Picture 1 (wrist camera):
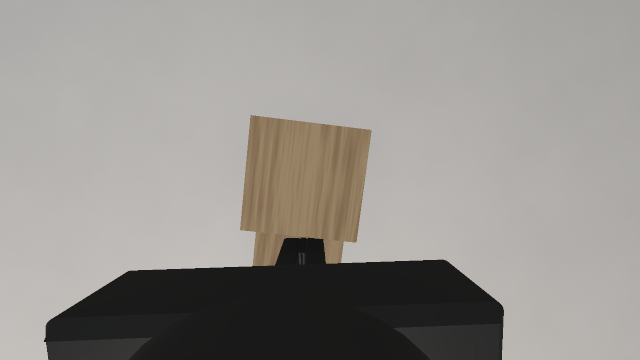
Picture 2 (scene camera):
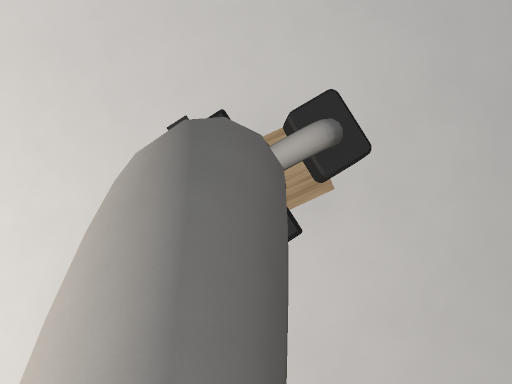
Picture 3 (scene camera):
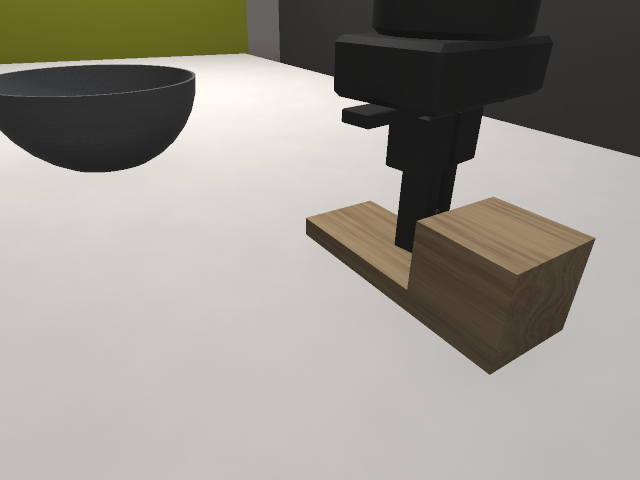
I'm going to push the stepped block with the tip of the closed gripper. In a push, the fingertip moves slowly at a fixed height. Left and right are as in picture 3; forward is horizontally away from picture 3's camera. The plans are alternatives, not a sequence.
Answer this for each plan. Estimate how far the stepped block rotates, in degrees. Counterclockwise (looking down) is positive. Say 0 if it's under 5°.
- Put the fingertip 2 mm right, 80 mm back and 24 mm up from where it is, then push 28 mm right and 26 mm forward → 19
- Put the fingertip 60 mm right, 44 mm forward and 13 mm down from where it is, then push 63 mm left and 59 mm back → 35
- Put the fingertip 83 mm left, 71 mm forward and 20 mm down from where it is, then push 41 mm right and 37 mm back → 0
